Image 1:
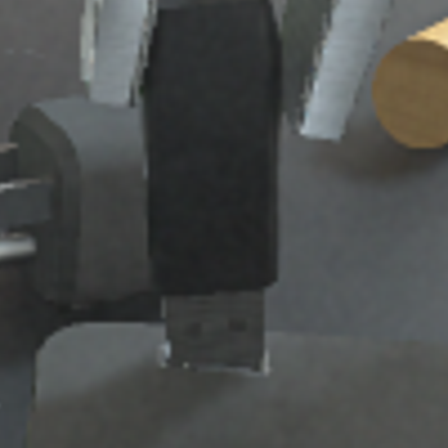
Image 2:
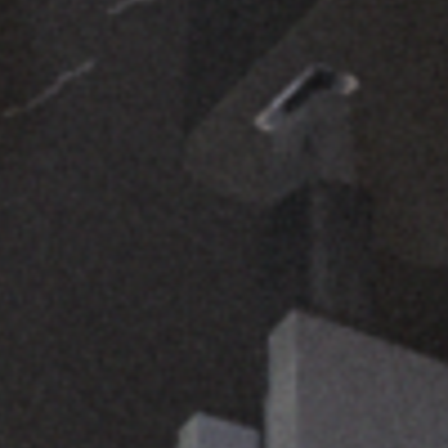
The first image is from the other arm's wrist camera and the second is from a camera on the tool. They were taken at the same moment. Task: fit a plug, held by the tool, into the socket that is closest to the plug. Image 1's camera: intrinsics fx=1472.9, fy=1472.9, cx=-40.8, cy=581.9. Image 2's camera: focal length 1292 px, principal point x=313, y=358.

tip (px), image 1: x=214, y=354
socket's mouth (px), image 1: x=214, y=359
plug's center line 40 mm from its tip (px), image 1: x=209, y=53
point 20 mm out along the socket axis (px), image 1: x=234, y=213
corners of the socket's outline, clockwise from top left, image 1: x=164, y=345, x=263, y=351, x=265, y=372, x=164, y=366
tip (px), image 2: x=310, y=113
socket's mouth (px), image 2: x=305, y=102
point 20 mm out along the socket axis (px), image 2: x=306, y=245
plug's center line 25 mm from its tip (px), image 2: x=315, y=311
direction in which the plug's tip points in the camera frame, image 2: [-0.02, -0.96, 0.29]
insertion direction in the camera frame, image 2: [-0.01, -0.89, 0.45]
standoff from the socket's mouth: 1 mm
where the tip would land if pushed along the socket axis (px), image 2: x=310, y=105
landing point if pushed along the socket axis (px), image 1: x=213, y=362
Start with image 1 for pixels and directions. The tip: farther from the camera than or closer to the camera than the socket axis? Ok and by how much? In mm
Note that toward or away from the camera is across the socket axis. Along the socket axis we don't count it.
closer, 1 mm
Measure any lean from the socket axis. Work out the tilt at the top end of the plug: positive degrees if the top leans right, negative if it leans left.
-7°
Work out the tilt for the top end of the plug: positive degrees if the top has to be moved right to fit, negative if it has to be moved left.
+7°
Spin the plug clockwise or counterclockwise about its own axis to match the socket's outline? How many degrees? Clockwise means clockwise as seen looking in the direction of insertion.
clockwise, 4°
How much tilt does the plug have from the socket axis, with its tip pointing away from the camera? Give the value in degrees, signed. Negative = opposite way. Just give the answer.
7
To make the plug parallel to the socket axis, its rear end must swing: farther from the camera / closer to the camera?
farther
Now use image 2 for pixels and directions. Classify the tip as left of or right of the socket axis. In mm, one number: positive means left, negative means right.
-1
